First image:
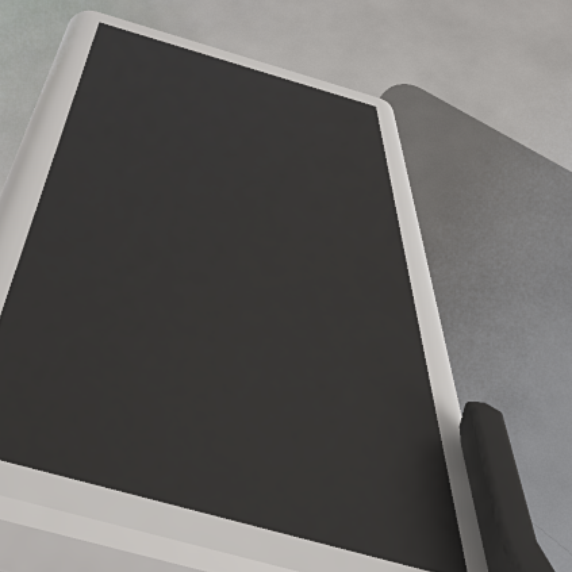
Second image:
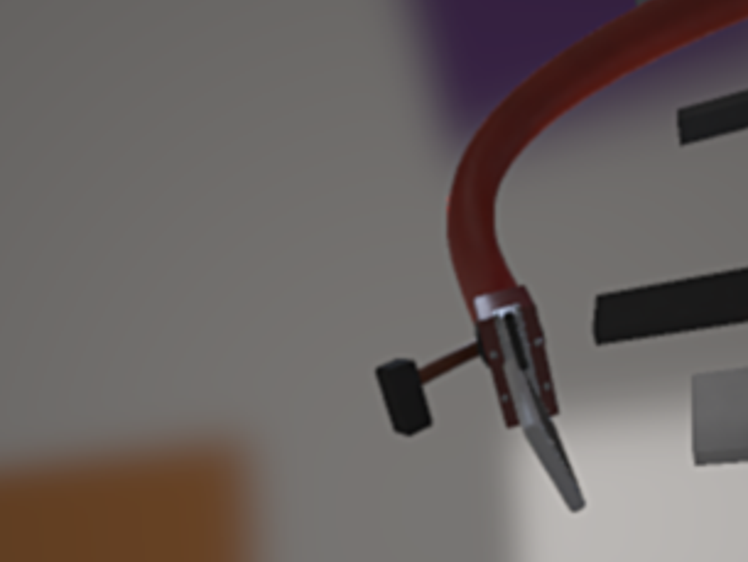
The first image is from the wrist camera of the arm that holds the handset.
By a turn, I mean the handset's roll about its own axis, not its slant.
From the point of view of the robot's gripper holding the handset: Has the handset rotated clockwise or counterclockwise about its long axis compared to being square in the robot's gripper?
clockwise
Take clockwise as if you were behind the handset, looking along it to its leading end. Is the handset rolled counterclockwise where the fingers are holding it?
no
